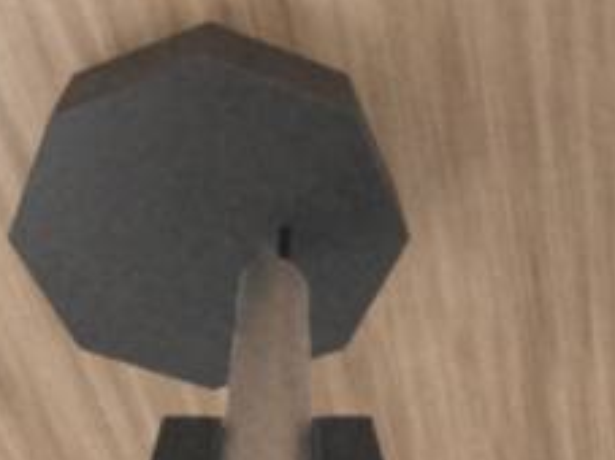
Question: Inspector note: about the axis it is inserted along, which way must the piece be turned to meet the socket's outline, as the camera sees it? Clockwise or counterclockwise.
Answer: clockwise
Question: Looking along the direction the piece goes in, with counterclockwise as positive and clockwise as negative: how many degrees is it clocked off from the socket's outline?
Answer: 27°
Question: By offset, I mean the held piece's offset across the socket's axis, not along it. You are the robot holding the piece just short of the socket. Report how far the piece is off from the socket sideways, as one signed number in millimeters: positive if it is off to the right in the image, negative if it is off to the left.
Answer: -1.4 mm
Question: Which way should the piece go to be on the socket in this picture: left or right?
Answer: right
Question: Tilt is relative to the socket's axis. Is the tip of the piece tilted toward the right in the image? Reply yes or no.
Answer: yes
